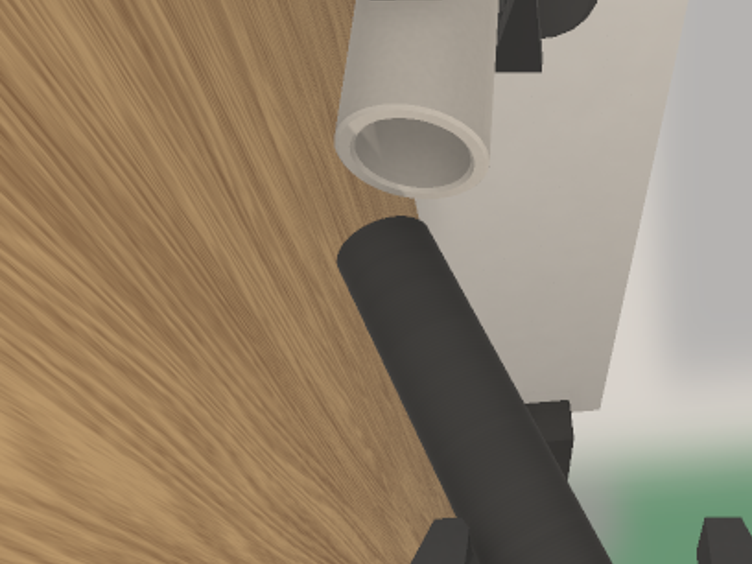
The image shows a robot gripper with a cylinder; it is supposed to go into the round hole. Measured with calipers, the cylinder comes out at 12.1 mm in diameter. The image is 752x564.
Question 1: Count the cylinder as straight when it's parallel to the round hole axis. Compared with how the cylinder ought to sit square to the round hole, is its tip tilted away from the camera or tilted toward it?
Away from the camera
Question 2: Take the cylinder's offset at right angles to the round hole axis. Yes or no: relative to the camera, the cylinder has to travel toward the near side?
Yes
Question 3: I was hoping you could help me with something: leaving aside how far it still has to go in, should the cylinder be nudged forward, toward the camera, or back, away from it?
forward
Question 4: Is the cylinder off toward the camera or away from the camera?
away from the camera
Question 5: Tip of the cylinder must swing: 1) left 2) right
2
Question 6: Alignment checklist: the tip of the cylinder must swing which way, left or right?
right
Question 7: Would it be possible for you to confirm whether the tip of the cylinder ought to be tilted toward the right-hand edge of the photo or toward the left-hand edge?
It ought to be tilted toward the right-hand edge.
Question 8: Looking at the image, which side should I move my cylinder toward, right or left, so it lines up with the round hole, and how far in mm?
Right, 2.0 mm
